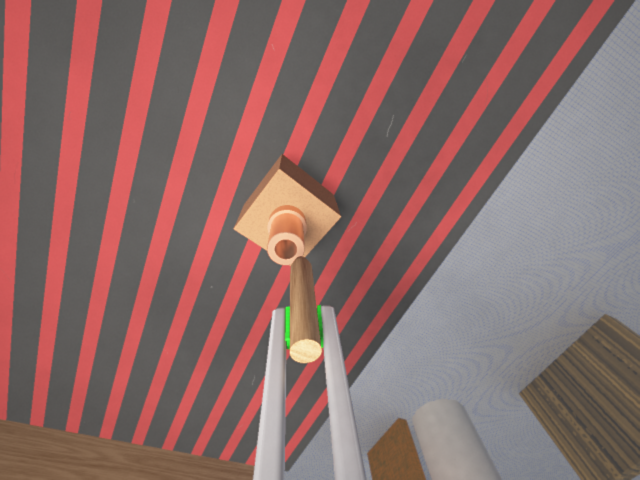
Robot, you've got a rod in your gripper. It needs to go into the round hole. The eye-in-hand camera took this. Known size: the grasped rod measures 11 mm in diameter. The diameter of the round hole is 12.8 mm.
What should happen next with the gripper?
Shift the rod 8.2 mm left and 0.7 mm farther from the camera. Then push it straight in.
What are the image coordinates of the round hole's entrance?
[285, 249]
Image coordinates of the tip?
[300, 261]
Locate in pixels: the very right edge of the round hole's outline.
[297, 249]
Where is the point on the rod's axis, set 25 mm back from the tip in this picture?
[302, 289]
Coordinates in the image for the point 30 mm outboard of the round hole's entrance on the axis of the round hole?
[284, 278]
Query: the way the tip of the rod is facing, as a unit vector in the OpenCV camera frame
[-0.08, -0.46, 0.88]
